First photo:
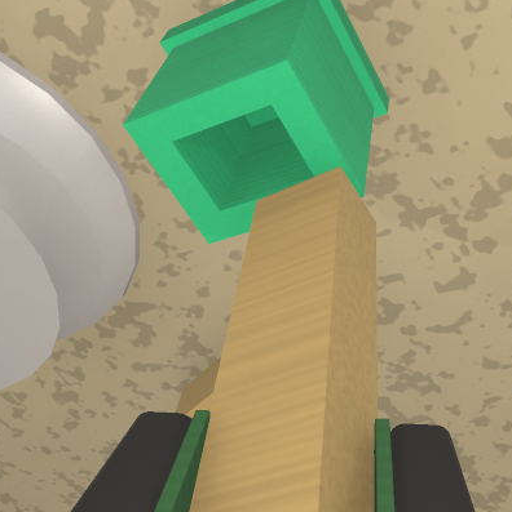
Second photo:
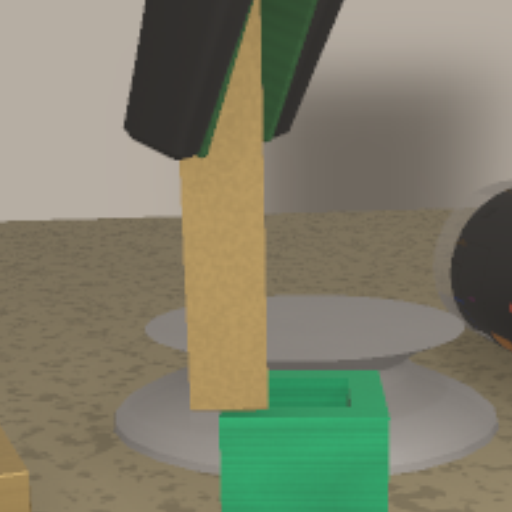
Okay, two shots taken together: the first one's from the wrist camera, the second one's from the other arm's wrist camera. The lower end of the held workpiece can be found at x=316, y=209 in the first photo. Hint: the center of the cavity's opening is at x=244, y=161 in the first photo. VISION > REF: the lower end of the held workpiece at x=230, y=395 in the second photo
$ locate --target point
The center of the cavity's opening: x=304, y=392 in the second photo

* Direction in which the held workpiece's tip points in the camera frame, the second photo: [0.03, 0.94, 0.34]
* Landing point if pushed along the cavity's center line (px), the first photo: x=317, y=203
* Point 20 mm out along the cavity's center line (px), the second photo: x=304, y=277
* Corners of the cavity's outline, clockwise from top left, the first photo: x=171, y=141, x=271, y=104, x=316, y=180, x=220, y=211
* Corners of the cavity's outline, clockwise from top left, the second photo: x=262, y=378, x=347, y=378, x=351, y=407, x=257, y=407
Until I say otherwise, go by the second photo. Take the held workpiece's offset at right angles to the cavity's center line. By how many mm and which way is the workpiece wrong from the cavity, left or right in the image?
12 mm left
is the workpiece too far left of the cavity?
yes
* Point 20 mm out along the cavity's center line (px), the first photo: x=213, y=245
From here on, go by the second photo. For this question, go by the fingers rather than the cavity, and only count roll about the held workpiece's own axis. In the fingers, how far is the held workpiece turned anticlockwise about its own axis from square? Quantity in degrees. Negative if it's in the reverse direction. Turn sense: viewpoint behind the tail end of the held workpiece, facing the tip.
27.9
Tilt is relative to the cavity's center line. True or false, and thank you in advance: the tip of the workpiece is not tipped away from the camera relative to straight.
False
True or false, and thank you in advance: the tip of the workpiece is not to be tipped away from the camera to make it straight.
True
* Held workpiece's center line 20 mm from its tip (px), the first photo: x=307, y=299
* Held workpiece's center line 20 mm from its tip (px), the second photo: x=226, y=277
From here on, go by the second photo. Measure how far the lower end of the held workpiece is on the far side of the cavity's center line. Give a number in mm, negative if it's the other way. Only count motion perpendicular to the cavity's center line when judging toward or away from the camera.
-7
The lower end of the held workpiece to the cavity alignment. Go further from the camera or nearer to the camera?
Further
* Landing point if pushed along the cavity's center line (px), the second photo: x=230, y=404
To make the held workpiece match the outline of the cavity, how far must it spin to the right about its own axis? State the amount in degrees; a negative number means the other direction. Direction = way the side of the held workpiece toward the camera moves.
-2.5
